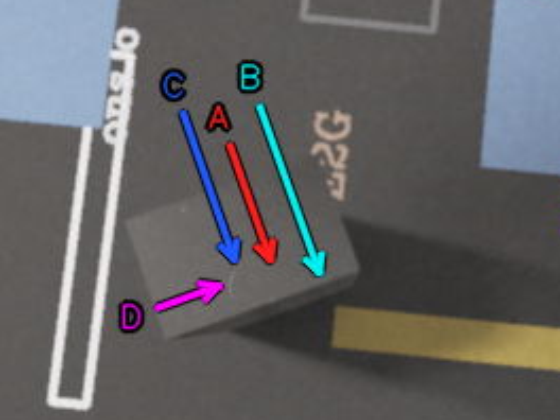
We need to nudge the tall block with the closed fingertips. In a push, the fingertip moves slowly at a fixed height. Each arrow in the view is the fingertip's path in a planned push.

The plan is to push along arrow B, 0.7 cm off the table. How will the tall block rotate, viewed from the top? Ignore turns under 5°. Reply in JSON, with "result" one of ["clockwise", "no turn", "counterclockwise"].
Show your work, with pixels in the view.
The push goes from (259, 106) to (319, 272).
In the view, it goes mostly down.
The center of mass is at (263, 261). Projected to the push's height, it's at (274, 269).
The push's line passes right of the center of mass.
Pushing down, right of the center of mass, turns it clockwise.
Answer: {"result": "clockwise"}
